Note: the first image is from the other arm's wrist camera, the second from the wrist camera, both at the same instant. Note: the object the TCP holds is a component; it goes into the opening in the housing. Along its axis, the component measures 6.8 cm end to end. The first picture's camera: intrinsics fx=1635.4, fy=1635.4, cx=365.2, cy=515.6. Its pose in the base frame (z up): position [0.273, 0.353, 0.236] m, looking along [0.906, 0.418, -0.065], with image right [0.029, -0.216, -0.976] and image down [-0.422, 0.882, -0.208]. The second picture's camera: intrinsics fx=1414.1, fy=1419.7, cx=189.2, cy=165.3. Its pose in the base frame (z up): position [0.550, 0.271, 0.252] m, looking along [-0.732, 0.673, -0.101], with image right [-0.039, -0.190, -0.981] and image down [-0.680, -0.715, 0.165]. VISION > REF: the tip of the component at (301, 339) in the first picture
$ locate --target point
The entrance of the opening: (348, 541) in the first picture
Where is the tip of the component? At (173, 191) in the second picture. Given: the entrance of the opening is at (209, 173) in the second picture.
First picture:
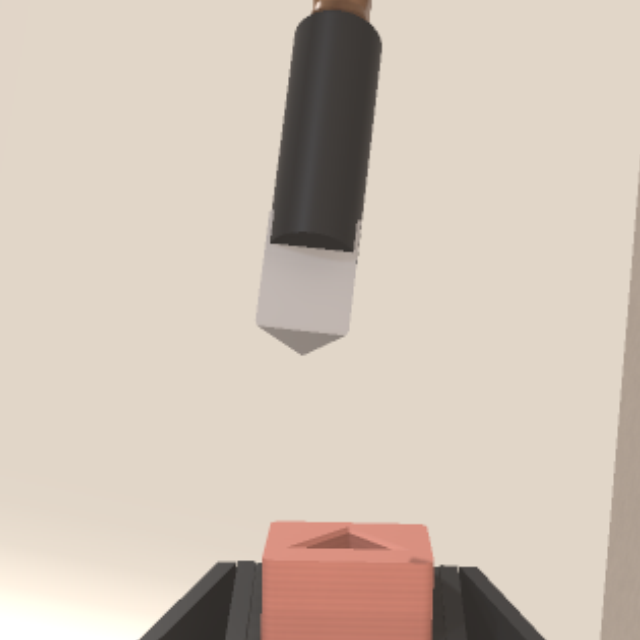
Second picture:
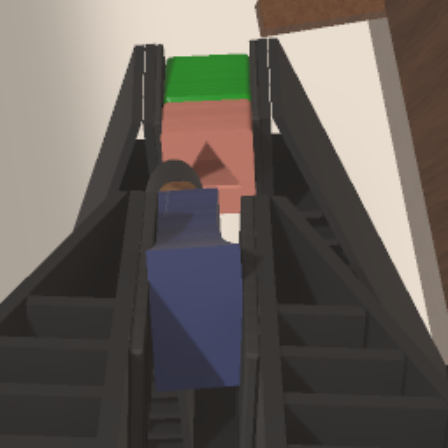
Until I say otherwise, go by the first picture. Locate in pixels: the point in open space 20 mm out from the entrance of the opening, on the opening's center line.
(353, 296)

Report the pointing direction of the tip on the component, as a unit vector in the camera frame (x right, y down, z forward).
[-0.11, 0.97, -0.23]

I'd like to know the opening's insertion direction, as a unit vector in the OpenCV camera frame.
[-0.02, 0.98, 0.20]

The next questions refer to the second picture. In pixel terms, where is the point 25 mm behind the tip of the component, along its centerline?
(180, 226)

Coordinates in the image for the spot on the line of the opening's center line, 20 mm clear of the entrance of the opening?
(208, 254)

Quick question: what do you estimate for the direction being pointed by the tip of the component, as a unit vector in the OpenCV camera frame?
[-0.04, -0.15, 0.99]

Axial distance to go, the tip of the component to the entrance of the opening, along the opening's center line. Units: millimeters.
15.8 mm

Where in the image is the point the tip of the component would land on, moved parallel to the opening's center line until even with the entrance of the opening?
(176, 130)

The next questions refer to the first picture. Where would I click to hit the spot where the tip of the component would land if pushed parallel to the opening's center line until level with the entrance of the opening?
(299, 520)

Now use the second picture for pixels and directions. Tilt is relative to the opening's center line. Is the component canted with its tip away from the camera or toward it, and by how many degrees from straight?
Tip away from the camera, 25°

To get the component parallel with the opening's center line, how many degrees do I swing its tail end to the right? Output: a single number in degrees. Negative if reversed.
-3

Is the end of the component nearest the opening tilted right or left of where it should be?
left

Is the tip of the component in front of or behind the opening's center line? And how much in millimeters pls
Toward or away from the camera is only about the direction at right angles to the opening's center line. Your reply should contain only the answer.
7.4 mm in front

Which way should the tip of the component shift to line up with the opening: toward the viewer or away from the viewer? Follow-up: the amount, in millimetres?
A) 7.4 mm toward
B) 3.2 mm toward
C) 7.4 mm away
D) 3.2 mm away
C

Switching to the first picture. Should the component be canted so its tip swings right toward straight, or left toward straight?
Right

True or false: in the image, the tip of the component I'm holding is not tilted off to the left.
False
